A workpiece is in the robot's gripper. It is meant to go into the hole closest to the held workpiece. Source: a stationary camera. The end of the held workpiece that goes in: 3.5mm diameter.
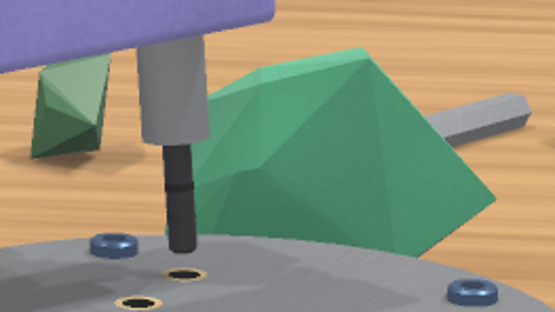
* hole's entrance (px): [184, 275]
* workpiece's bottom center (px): [183, 251]
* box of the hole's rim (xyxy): [167, 270, 200, 279]
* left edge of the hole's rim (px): [167, 274]
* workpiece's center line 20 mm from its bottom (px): [172, 89]
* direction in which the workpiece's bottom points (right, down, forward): [0.07, 0.99, 0.12]
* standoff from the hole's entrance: 3 mm
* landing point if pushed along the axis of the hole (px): [183, 275]
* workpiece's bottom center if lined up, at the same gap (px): [184, 251]
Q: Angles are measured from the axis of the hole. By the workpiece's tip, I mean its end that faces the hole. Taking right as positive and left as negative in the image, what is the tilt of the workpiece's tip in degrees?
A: 4°
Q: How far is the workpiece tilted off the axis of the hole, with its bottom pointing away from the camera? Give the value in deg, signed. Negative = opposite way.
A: -3
